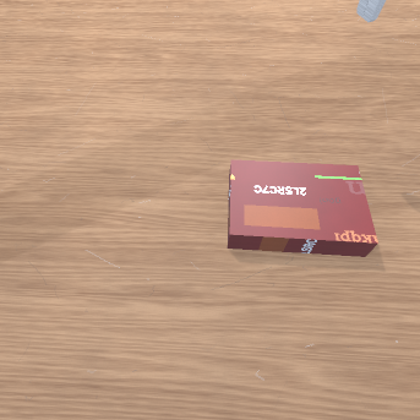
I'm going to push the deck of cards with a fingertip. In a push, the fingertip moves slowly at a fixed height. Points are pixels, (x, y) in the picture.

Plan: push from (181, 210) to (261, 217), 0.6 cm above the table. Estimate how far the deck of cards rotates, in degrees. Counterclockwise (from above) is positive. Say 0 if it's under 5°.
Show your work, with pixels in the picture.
In the picture, it goes mostly right.
The center of mass is at (294, 205).
The push's line passes below the center of mass.
Pushing right, below the center of mass, turns it counterclockwise.
Answer: 11
